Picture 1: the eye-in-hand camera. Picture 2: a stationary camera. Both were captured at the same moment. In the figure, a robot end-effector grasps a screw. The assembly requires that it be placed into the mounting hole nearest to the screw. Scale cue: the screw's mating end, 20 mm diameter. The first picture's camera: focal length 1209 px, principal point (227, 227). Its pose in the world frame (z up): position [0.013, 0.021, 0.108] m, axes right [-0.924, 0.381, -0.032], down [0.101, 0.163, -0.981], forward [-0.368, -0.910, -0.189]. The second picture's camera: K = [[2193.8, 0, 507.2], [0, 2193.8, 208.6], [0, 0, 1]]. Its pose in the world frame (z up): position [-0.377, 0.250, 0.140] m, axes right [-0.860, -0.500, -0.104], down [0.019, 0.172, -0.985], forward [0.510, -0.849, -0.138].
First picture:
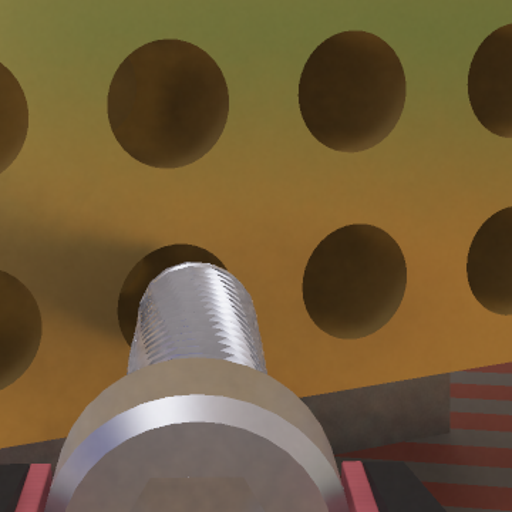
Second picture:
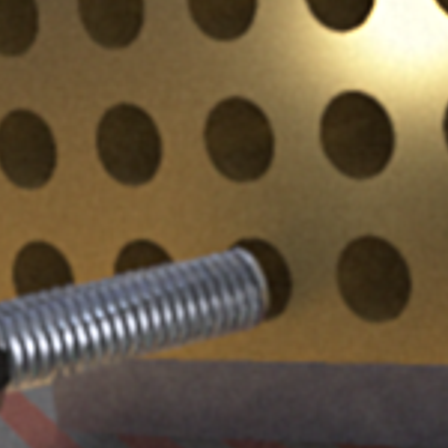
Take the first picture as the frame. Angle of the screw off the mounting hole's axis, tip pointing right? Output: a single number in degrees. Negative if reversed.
21
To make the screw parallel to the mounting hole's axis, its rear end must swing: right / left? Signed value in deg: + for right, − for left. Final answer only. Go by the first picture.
21
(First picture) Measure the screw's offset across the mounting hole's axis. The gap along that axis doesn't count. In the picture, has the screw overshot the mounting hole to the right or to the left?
It has overshot to the right.
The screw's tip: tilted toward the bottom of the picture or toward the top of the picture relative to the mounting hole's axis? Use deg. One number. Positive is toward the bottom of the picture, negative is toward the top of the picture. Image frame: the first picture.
-1
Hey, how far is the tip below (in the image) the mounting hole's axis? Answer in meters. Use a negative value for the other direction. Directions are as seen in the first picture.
0.001
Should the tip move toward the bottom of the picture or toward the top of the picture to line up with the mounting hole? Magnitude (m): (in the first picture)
0.001 m up
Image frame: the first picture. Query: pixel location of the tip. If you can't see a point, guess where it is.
(196, 317)
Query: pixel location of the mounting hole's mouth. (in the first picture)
(177, 305)
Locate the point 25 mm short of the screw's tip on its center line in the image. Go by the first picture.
(196, 363)
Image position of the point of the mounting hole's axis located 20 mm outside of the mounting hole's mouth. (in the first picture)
(221, 334)
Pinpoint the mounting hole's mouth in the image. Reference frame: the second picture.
(256, 280)
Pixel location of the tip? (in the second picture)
(246, 288)
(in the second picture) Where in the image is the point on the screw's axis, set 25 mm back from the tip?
(156, 309)
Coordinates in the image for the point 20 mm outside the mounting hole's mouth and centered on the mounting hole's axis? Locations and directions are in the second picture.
(205, 297)
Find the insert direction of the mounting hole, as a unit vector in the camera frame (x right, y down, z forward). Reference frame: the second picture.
[0.50, -0.17, 0.85]
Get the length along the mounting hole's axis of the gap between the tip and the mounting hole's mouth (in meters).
0.006
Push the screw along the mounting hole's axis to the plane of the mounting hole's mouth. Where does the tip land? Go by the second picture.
(260, 283)
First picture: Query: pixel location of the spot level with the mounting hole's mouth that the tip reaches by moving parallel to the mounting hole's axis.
(184, 310)
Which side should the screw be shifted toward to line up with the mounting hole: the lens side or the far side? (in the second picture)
the far side
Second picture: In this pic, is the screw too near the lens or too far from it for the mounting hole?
Too near
